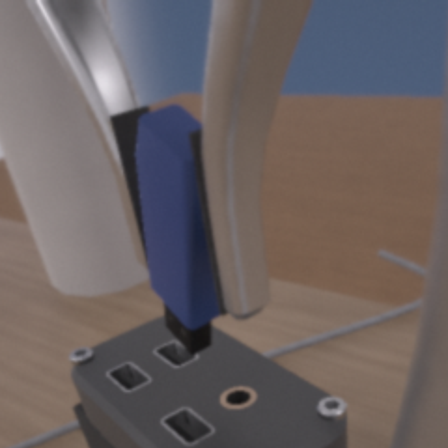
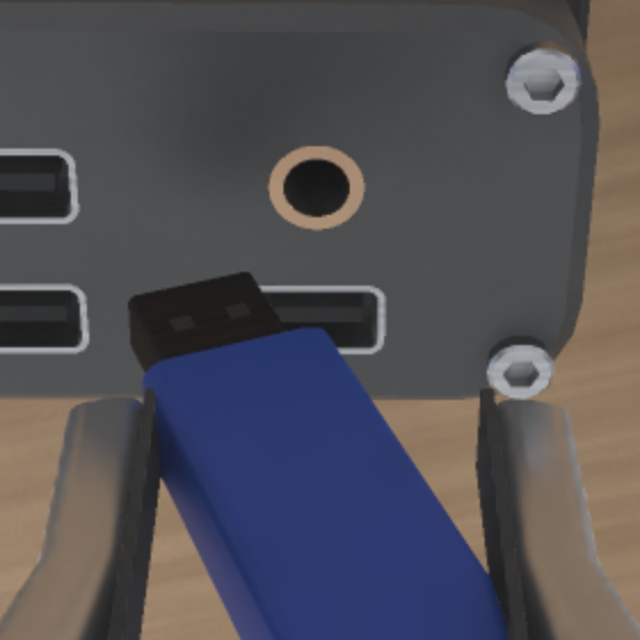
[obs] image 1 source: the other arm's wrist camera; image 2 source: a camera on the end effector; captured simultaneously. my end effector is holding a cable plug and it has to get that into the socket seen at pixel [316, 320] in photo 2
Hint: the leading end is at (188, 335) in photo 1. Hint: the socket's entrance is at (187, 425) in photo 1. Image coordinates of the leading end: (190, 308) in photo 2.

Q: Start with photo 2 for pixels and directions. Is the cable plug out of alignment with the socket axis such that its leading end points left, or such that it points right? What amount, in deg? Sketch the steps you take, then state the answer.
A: Leading end at (190, 308)
30 mm back along its center line: (332, 556)
If it were straight, that would be at (160, 558)
The difference has a component of 171.5 px right
At about 15.08 px/mm, that's 171.5 / 15.08 = 11.4 mm
Its tail end leans asin(11.4 / 30) = 22° that way, so its leading end points left
Answer: left, 22°
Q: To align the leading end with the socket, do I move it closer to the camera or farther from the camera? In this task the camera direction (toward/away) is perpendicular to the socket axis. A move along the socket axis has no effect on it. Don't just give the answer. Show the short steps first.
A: Photo 2: leading end at (190, 308), socket at (316, 320)
Photo 1: leading end at (188, 335), socket at (187, 425)
Let g be the gap along the axis, d the offset away from photo 2's camera, and s the offset to the right in photo 2
s ≈ -10.7 mm
In photo 2 it looks -0.8 mm out along the axis: 0.55 g + 0.83 d + 0.05 s = -0.8
In photo 1 it looks 18.7 mm out along the axis: 0.79 g - 0.21 d - 0.57 s = 18.7
Solving: g = 13.5 mm, d = -9.3 mm
Answer: farther
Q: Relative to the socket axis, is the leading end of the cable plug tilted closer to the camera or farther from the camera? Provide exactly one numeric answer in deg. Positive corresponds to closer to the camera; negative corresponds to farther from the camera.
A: 2
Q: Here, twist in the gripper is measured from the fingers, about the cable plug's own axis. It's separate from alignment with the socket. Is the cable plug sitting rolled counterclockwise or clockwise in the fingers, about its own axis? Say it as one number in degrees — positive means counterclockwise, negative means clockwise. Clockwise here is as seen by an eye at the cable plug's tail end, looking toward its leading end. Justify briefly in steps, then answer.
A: Across its leading end, its midline runs from (128, 322) to (251, 295)
Square in the fingers, that would run from (128, 323) to (251, 294)
So it's rolled about 1° clockwise
Answer: -1
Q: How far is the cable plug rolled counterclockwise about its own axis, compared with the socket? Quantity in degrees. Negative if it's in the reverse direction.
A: 0
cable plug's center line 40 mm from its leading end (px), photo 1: (181, 161)
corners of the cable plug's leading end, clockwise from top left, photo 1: (164, 325), (184, 314), (212, 345), (192, 357)
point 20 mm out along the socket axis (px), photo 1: (166, 343)
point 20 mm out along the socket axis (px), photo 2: (315, 457)
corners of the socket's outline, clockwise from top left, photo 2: (253, 290), (379, 291), (377, 348), (254, 348)
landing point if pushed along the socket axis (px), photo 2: (200, 224)
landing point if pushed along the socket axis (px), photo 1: (199, 386)
